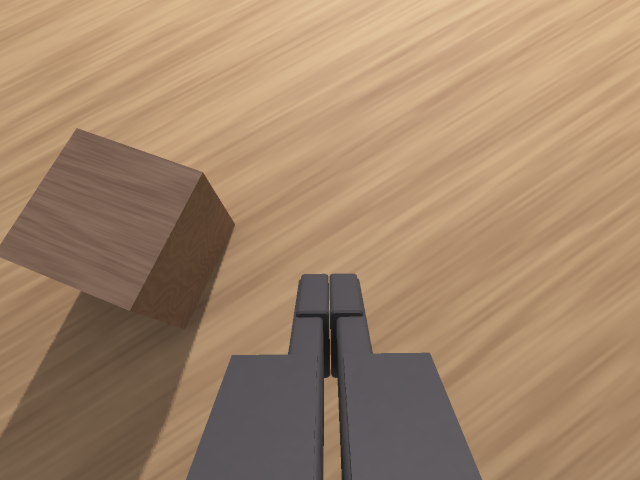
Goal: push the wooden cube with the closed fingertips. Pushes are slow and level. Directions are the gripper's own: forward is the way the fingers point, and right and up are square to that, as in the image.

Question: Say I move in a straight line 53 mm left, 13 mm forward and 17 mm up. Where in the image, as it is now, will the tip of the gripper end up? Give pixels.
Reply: [159, 237]

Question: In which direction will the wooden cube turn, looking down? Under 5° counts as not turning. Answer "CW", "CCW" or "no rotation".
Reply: no rotation
